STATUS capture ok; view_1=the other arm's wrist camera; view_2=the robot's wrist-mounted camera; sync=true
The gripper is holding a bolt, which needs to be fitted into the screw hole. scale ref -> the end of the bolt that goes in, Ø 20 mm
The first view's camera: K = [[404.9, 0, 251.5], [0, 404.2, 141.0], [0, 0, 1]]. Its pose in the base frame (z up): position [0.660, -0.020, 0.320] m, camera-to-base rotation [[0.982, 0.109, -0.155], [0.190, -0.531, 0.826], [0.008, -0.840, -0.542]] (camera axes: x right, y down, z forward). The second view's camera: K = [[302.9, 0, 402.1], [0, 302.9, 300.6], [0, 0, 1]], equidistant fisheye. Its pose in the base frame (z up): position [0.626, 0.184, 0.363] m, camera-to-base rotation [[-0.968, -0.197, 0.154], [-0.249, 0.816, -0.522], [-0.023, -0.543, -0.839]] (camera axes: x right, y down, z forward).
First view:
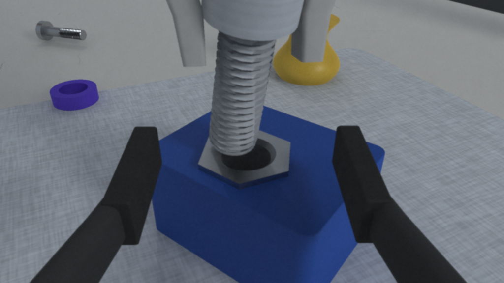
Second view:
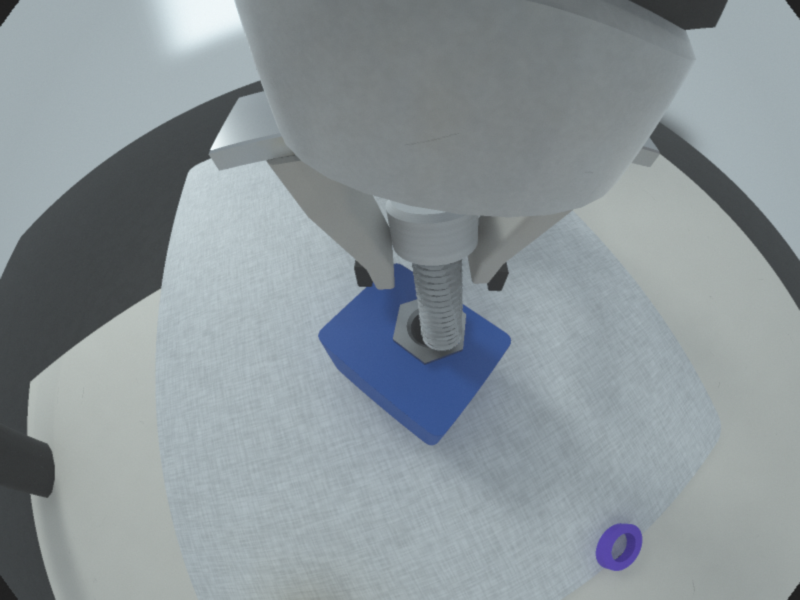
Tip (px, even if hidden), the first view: (232,139)
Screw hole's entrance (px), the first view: (246,152)
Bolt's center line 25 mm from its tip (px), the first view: (239,91)
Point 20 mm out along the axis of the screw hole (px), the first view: (246,108)
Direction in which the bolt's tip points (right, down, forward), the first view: [-0.13, 0.71, 0.69]
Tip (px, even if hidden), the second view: (442,335)
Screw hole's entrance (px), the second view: (430,326)
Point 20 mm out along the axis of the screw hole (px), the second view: (433,305)
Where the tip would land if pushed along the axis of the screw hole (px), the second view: (441,337)
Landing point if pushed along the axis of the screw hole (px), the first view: (232,144)
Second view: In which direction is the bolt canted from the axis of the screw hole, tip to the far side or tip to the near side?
Near side
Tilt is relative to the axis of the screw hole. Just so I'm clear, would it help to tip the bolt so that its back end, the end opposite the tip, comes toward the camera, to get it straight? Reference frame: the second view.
Yes
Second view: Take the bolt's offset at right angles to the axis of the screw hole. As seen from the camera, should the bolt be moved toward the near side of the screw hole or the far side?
far
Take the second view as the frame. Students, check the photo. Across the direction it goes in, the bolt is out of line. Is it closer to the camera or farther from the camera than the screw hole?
Closer
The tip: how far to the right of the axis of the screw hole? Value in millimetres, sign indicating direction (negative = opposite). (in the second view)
6.5
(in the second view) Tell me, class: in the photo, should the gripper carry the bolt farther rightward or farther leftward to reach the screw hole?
It should carry it farther leftward.
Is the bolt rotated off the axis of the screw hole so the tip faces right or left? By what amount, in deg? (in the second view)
9 degrees right
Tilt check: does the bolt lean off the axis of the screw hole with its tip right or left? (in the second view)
Right
